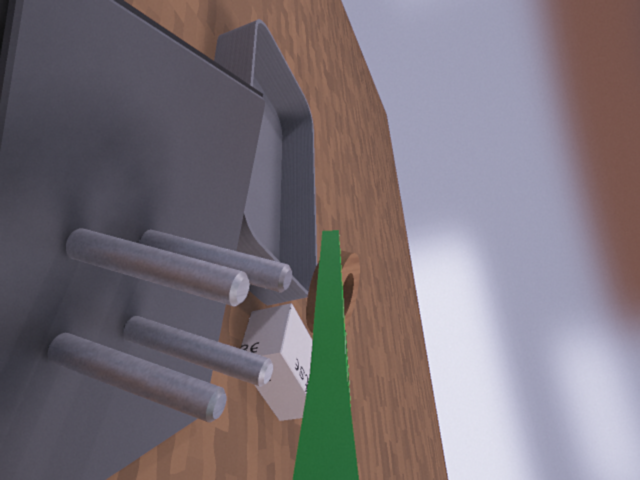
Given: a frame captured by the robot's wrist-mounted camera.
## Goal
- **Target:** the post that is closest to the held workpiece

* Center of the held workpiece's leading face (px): (322, 290)
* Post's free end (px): (287, 279)
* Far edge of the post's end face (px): (291, 280)
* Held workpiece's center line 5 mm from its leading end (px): (340, 294)
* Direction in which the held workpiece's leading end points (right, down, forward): [-0.93, -0.18, 0.32]
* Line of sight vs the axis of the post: 70°
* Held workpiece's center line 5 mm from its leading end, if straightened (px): (340, 295)
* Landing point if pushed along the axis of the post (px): (279, 279)
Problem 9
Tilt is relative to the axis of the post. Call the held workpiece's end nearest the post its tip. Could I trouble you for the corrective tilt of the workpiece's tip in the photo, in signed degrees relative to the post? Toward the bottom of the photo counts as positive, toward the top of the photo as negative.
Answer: -2°
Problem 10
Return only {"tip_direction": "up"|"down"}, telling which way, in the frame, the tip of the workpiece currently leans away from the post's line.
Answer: {"tip_direction": "down"}
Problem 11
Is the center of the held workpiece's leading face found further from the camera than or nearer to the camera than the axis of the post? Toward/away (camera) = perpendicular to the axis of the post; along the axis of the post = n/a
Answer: Nearer
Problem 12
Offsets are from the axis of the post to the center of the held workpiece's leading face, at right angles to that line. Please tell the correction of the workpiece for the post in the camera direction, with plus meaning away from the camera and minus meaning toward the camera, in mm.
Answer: +6.5 mm
